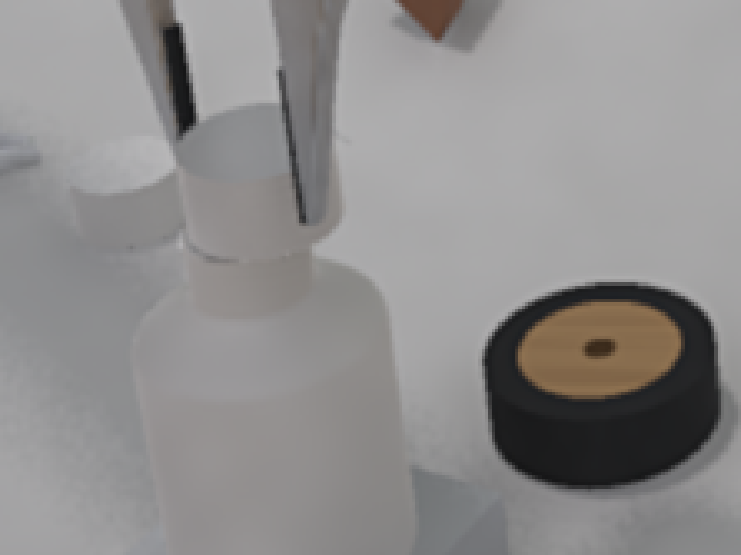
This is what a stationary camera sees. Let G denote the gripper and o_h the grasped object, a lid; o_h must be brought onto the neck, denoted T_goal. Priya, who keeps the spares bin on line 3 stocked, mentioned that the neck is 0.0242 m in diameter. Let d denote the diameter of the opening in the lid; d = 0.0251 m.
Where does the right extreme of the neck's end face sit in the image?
(304, 214)
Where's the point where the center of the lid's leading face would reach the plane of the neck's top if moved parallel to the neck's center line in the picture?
(268, 225)
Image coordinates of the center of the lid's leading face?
(267, 219)
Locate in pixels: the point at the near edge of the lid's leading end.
(273, 259)
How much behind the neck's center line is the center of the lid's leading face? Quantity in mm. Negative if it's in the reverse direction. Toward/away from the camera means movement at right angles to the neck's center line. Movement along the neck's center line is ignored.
-1.7
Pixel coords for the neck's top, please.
(244, 225)
